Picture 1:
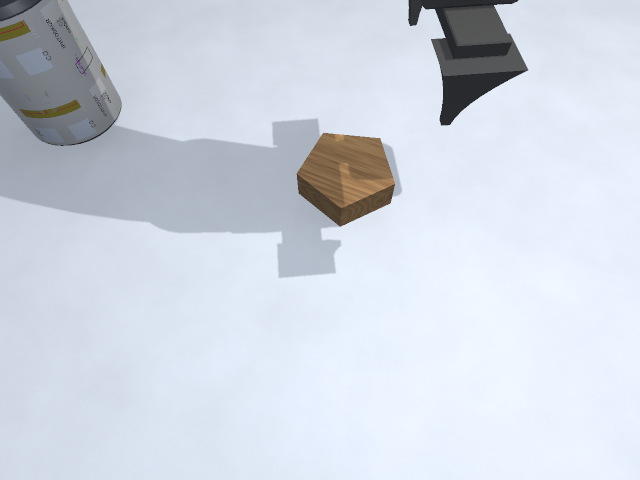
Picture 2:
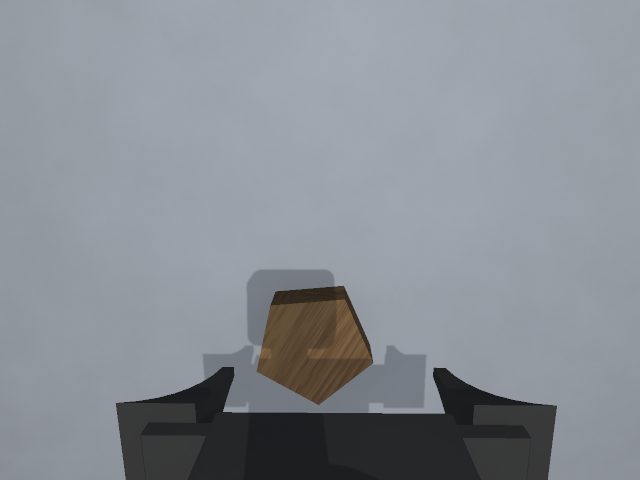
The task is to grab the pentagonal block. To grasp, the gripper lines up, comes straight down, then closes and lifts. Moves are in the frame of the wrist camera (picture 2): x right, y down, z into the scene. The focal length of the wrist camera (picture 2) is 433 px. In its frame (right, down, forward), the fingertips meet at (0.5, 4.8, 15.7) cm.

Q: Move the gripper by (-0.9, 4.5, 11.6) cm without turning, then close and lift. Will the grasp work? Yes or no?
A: No

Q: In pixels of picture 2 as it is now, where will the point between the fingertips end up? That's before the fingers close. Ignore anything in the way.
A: (313, 388)

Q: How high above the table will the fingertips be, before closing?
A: 0.7 cm
